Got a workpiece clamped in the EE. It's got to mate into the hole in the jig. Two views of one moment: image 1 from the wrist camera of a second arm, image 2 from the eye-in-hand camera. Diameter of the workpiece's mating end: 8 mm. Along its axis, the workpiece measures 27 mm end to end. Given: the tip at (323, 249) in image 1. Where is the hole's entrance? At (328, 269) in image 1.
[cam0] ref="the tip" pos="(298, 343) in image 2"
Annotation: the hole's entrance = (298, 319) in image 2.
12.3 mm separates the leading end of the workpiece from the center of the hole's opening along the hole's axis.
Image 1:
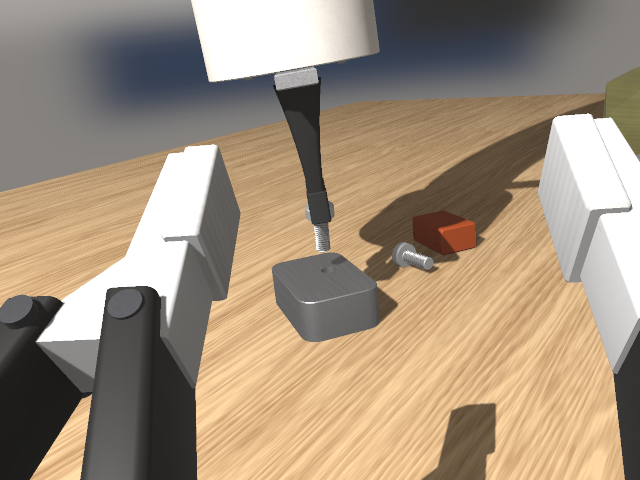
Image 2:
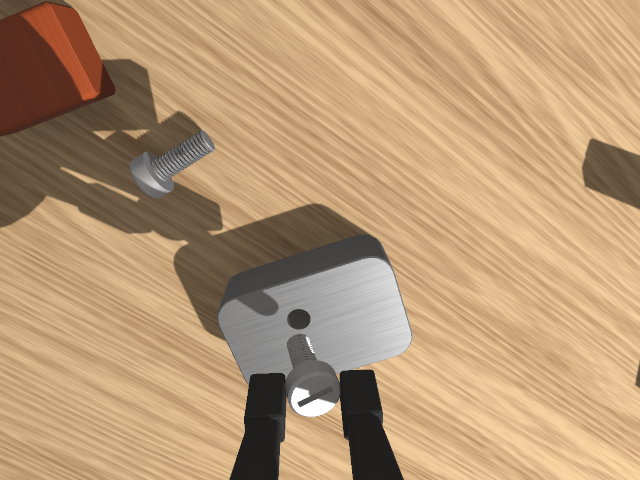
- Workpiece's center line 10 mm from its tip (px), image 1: (321, 232)
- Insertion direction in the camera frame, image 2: [-0.04, -0.36, 0.93]
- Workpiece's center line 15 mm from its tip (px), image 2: (307, 371)
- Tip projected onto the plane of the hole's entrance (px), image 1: (325, 270)
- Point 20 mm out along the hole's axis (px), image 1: (325, 235)
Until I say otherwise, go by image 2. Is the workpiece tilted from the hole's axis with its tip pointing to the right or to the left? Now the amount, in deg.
10.6° left
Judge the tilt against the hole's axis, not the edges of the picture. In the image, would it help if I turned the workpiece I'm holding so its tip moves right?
Yes
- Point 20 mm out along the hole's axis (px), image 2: (298, 352)
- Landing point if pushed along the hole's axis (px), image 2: (298, 323)
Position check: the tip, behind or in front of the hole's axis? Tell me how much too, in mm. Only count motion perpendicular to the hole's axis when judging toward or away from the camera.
1.7 mm behind
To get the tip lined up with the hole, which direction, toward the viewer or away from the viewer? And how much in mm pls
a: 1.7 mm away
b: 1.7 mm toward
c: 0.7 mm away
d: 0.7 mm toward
b
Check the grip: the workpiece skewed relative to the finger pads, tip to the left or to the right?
Left
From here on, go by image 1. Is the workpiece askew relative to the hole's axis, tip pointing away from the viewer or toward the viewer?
Away
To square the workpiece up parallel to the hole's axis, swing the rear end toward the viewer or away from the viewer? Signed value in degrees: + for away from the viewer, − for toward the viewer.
+10.6
